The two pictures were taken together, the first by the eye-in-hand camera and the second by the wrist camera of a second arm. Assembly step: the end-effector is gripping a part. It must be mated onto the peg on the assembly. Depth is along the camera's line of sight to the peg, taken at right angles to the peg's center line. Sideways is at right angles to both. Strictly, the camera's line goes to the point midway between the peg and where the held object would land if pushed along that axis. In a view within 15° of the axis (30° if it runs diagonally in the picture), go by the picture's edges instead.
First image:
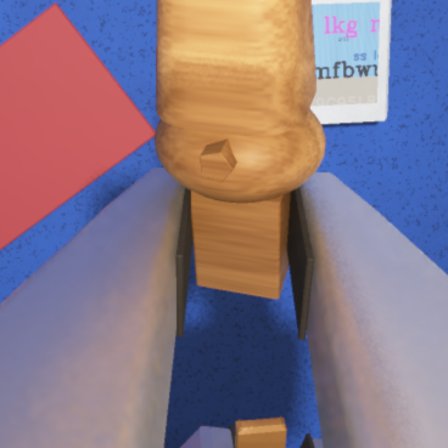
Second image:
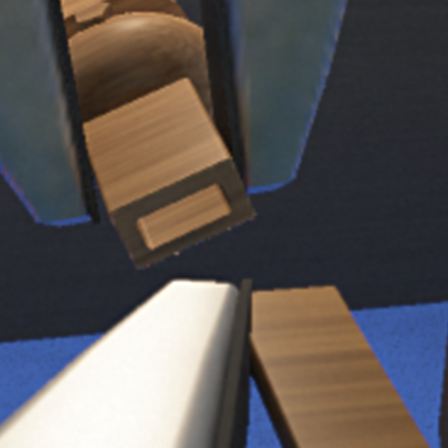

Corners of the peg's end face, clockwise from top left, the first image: (237, 419), (282, 415), (285, 426), (239, 430)
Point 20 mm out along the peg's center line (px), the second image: (232, 206)
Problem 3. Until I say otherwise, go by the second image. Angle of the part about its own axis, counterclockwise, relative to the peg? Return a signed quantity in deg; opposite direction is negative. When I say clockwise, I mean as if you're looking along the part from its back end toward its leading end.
-23
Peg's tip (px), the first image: (261, 422)
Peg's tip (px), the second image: (280, 303)
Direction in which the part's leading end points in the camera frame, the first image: [0.04, 0.80, 0.59]
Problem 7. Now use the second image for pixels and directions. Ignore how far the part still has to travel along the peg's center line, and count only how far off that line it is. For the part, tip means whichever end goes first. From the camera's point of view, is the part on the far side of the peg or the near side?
The far side
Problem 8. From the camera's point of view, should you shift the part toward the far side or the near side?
The near side
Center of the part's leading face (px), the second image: (184, 216)
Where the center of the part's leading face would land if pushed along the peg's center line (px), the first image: (239, 406)
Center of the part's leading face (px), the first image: (242, 277)
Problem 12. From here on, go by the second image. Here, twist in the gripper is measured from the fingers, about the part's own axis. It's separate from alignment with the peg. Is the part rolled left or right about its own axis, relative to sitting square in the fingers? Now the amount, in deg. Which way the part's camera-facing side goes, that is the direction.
15° left
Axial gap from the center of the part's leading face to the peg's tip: 27.7 mm
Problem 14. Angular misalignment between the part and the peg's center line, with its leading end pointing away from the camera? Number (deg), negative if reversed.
9
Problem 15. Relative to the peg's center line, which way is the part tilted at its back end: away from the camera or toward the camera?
Toward
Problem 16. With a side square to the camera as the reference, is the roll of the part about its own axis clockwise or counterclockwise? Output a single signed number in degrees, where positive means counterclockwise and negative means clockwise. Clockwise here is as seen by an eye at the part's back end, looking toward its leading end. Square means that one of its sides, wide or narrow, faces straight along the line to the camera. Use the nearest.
-1
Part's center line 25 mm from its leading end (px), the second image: (134, 103)
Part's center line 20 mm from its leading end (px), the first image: (240, 170)
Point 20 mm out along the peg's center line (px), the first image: (265, 330)
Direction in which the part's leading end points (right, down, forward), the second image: [0.30, 0.59, -0.75]
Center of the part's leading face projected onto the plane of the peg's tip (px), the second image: (240, 350)
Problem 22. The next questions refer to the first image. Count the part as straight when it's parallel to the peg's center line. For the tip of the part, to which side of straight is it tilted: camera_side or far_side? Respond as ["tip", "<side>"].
["tip", "far_side"]
